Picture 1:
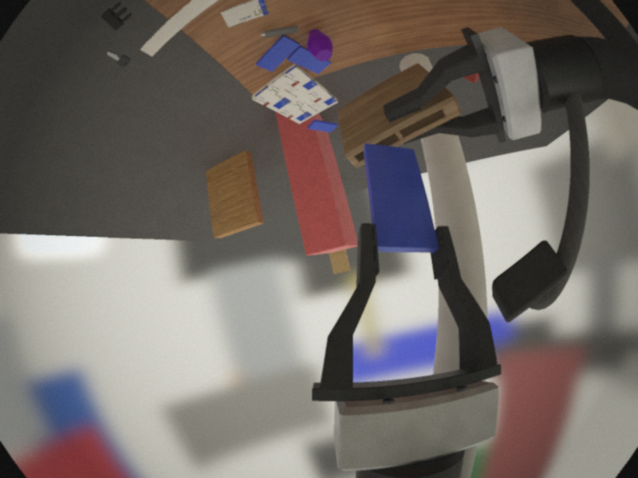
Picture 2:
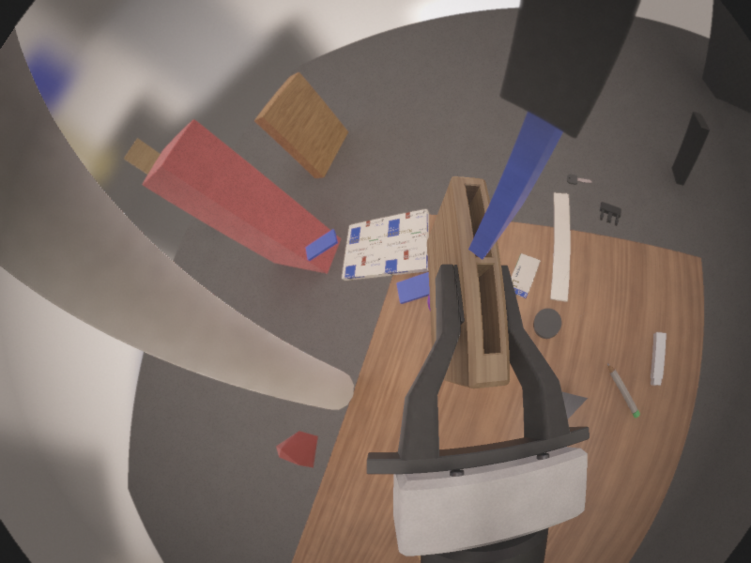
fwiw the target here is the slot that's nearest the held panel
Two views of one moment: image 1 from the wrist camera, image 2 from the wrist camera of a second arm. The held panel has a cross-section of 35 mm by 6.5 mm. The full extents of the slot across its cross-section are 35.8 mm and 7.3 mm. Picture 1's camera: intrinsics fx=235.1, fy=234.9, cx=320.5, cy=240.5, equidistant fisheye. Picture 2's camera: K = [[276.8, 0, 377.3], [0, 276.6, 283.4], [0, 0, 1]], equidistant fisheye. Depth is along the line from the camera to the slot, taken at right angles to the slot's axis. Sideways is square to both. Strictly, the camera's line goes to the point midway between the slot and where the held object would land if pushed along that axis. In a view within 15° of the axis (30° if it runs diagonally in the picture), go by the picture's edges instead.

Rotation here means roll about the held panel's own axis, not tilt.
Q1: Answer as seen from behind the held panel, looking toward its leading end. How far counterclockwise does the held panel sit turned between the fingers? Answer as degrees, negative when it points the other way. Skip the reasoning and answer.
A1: -2.5
